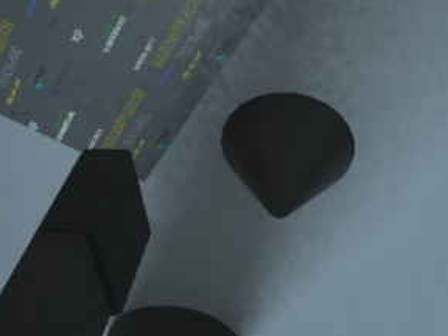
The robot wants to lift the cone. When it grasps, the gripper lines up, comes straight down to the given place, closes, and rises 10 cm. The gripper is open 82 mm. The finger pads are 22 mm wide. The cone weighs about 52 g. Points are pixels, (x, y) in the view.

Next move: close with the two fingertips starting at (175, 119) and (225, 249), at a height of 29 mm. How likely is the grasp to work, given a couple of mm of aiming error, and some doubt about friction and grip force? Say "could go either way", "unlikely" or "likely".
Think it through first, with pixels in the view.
Way in: clear.
Between the pads: nothing. They close 12 mm to the side of it.
Answer: unlikely
